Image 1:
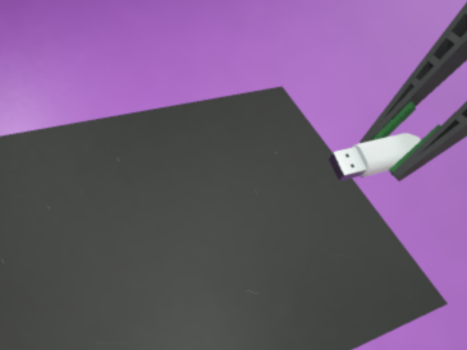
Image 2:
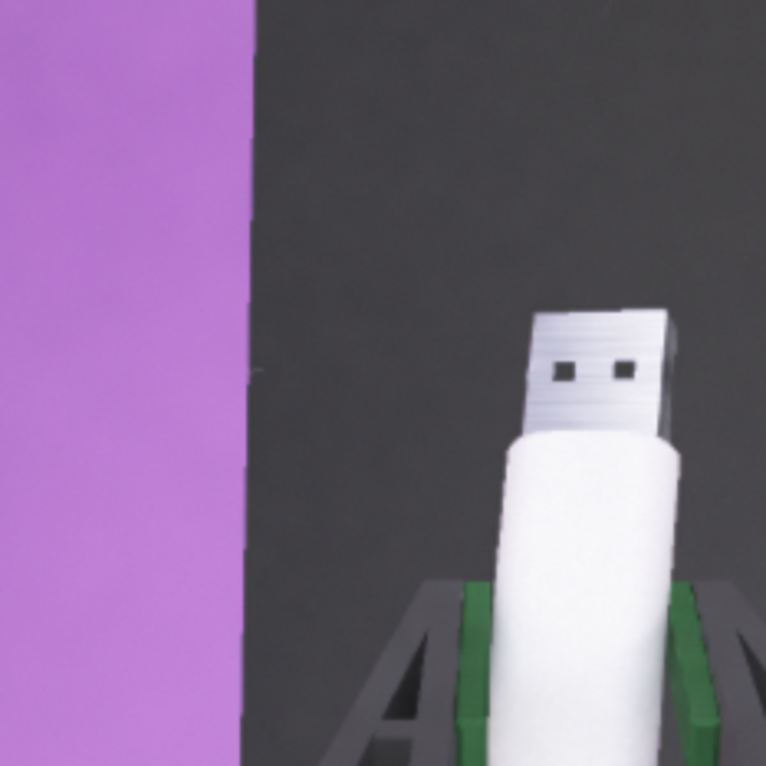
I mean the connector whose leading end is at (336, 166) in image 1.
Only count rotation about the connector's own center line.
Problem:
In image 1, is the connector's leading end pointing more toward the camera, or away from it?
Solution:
toward

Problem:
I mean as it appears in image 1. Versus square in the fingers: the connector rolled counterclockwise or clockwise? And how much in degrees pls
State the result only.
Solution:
clockwise, 15°

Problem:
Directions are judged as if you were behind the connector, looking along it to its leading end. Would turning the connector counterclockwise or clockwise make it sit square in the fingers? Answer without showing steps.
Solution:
clockwise
